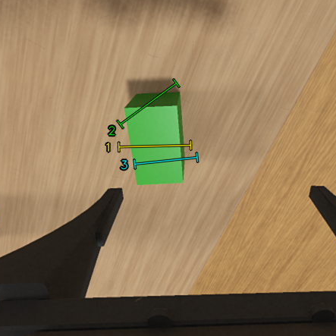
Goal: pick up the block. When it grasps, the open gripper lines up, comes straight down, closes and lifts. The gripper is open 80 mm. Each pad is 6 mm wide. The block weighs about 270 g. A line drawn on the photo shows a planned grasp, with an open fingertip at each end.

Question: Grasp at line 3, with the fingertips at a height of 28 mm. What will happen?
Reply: It's held firmly, and lifts cleanly.
